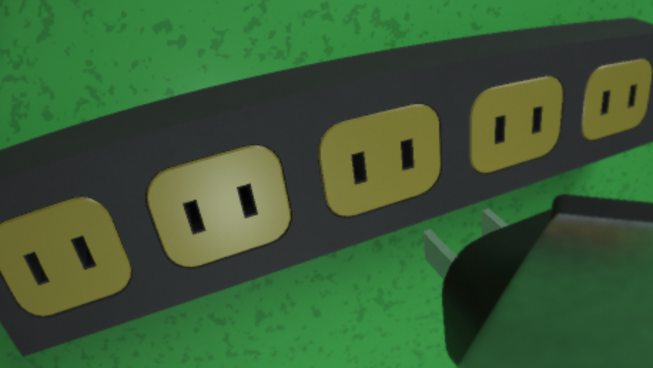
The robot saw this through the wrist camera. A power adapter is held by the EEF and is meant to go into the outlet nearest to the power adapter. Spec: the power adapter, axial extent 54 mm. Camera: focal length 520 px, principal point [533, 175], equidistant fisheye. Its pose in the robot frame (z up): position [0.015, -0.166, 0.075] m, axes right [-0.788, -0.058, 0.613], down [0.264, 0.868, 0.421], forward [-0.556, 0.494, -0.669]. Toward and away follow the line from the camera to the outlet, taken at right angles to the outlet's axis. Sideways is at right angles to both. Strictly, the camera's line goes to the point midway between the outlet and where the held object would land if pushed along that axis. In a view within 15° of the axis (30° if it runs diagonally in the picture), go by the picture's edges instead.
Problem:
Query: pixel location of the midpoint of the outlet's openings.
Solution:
[383, 161]

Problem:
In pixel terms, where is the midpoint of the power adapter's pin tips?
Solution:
[456, 232]

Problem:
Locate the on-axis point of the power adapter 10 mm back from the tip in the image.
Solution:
[485, 260]

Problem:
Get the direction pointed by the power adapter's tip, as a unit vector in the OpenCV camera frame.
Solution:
[-0.61, -0.42, 0.67]

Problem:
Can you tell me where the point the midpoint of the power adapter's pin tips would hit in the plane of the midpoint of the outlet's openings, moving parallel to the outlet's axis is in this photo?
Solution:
[383, 160]

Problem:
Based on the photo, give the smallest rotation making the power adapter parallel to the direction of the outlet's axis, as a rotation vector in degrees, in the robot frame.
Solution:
[0, 0, 0]

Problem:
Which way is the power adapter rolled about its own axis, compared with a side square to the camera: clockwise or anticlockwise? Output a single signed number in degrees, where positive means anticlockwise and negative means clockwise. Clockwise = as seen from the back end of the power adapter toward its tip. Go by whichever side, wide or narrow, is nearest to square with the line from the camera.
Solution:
-34

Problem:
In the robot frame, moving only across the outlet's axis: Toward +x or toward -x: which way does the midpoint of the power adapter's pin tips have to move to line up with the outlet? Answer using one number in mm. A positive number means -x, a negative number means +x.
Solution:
0.0

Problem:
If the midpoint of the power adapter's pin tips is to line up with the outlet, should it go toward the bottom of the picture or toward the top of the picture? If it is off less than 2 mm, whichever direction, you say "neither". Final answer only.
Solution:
neither

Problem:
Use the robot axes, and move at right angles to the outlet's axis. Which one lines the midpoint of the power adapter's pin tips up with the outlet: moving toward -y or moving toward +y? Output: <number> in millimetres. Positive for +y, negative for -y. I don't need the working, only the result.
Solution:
0.4

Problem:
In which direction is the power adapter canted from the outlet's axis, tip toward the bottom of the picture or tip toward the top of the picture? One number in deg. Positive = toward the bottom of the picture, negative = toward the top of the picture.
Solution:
0

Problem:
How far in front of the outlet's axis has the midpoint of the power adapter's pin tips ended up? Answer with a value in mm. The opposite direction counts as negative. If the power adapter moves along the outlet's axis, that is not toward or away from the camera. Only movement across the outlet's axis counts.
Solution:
0.3

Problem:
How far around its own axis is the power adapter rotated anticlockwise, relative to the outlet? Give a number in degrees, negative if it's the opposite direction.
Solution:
0
